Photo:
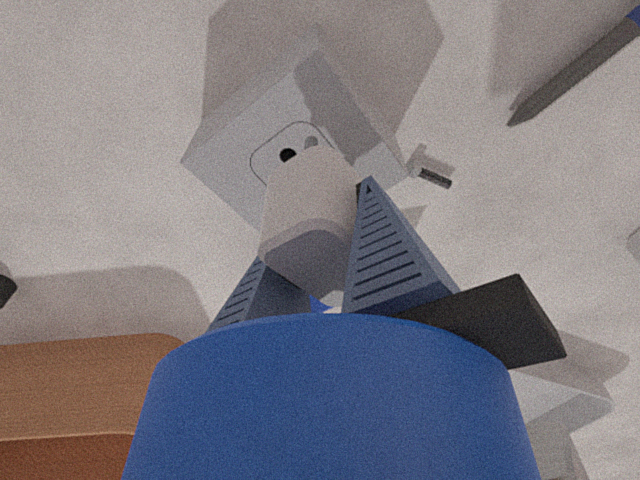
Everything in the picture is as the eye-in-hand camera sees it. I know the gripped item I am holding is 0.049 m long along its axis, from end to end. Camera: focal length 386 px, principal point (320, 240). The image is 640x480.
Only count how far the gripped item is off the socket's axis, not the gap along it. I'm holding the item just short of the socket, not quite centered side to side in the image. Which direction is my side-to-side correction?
Leftward.
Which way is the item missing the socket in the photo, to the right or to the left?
It's missing it to the right.
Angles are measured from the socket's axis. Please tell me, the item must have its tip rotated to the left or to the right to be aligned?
To the left.
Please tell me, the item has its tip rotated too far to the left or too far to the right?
Too far to the right.
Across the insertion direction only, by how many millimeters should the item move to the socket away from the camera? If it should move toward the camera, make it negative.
+8 mm
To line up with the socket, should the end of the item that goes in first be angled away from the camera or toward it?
away
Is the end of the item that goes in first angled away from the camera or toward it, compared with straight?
toward
